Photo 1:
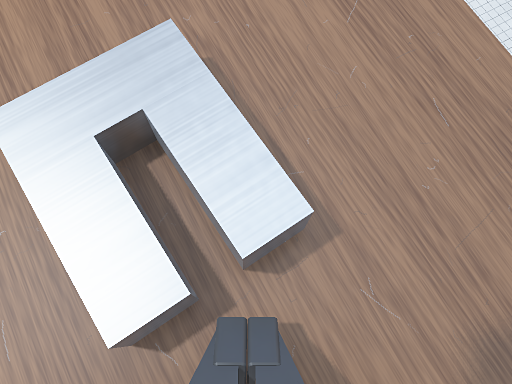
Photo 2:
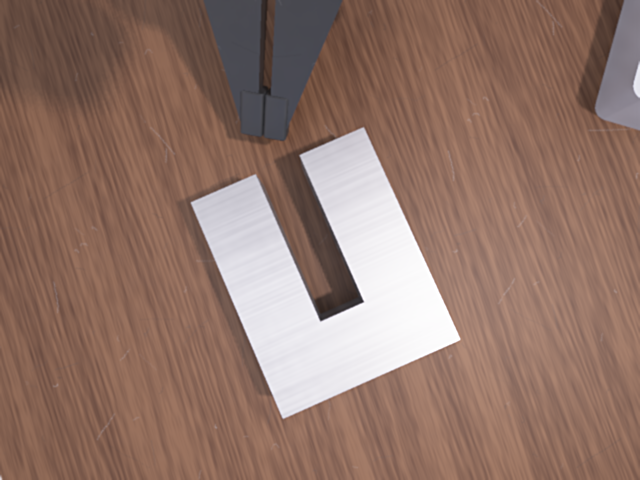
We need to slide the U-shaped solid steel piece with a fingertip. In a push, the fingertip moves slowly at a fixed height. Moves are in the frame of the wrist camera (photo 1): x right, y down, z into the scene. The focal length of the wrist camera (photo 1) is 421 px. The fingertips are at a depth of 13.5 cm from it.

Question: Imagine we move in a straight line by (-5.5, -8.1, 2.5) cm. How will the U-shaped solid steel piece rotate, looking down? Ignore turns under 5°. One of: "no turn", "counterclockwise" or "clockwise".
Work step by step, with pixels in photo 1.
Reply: The push goes from (247, 327) to (104, 94).
In photo 1, it goes mostly up.
The center of mass is at (147, 168).
The push's line passes through the center of mass.
Pushing up, through the center of mass, slides it with almost no turn.
Answer: no turn
